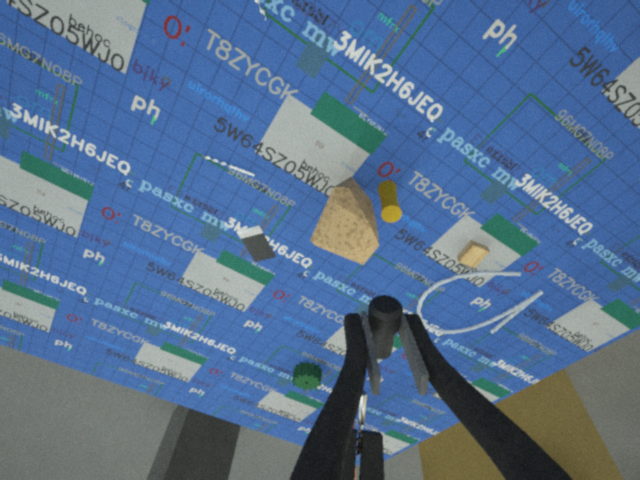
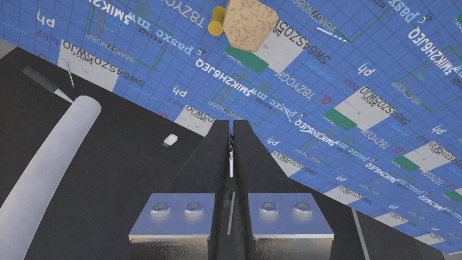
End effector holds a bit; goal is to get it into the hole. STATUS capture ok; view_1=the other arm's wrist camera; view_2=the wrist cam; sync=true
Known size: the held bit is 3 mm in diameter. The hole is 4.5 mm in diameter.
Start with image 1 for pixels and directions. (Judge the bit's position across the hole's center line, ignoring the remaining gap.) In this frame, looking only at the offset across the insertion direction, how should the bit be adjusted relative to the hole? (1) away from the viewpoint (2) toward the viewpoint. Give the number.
1

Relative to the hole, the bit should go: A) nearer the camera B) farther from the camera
B

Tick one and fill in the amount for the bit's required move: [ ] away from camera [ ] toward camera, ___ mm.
Away from camera, 4 mm

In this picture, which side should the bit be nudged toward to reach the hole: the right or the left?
It should be nudged toward the right.

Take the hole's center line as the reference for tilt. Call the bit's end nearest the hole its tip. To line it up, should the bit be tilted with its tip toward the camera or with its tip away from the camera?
Tilt it 3° with its tip toward the camera.

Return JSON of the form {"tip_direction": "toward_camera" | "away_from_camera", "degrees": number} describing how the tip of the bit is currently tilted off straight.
{"tip_direction": "away_from_camera", "degrees": 3}

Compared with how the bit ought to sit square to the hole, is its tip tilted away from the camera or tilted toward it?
Away from the camera
